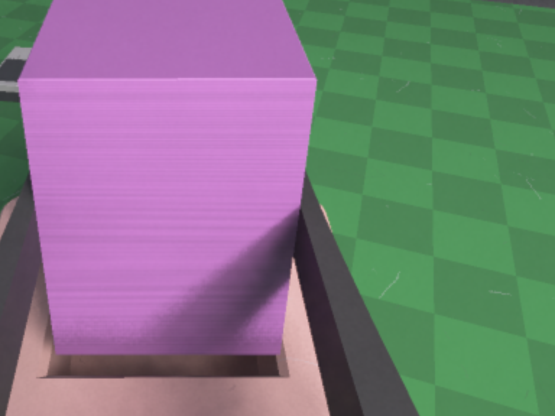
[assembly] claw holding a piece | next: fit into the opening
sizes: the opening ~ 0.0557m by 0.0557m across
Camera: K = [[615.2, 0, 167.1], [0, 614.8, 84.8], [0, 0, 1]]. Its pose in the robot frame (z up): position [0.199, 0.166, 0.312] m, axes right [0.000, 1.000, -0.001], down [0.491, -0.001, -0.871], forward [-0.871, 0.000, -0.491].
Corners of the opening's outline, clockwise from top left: (76, 213), (252, 212), (280, 370), (45, 370)
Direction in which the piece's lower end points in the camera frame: [0.00, 0.87, 0.49]
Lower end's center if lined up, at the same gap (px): (163, 268)
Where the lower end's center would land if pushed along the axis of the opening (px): (167, 282)
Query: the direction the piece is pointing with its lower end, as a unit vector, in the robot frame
[0.00, 0.00, -1.00]
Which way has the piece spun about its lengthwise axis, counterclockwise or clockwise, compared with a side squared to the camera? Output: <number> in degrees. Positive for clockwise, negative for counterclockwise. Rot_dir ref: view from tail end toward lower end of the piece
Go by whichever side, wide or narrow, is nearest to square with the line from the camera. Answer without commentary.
0
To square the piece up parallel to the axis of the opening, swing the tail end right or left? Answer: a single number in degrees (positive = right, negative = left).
0
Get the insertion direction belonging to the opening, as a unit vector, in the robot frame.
[0.00, 0.00, -1.00]
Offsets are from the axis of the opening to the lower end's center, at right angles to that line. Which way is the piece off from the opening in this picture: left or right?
right
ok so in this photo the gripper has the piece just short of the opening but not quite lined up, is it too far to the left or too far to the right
too far to the right
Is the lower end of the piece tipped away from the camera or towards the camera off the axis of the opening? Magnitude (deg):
0 deg
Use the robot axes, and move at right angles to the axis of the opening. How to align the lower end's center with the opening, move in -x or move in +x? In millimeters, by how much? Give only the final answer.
-x, 0.8 mm
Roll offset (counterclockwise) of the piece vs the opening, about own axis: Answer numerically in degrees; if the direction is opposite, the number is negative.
0
